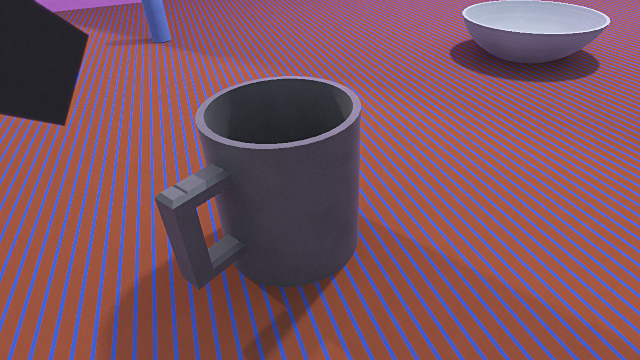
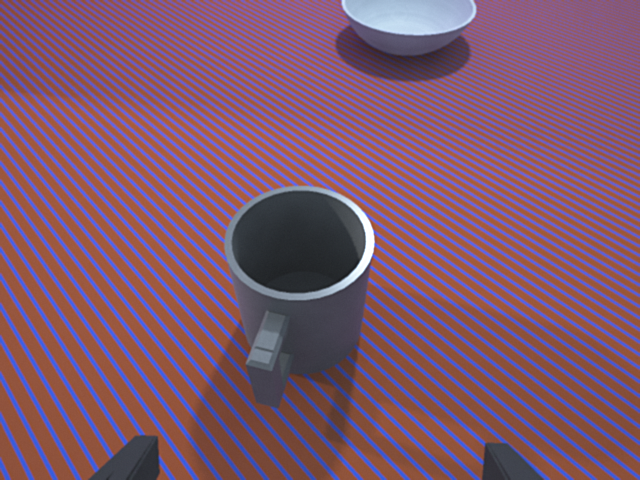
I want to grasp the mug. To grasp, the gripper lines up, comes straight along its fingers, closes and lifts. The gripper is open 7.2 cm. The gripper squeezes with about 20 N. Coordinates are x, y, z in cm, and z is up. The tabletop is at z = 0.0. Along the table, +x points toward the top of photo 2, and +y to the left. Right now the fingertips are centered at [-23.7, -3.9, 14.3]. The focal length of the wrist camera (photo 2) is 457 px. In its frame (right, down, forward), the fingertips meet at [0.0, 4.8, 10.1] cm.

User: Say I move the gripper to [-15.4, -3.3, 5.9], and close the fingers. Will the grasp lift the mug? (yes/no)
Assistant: yes
